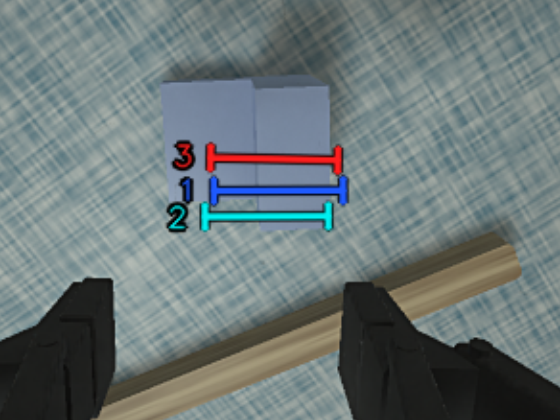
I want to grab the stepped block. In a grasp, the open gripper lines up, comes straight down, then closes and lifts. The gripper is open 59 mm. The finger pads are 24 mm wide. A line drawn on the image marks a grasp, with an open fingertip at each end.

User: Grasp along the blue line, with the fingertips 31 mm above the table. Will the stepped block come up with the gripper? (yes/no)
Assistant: yes
